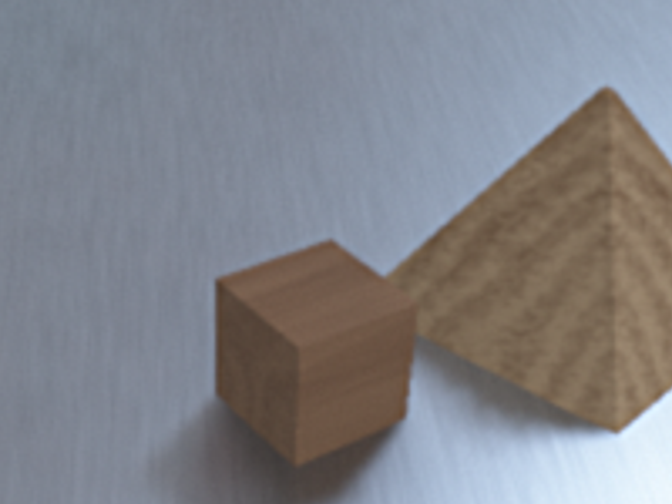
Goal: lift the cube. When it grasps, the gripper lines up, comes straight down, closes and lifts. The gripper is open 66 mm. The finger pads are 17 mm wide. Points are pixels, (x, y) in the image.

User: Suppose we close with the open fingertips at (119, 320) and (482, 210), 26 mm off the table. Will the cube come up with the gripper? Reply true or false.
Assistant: false
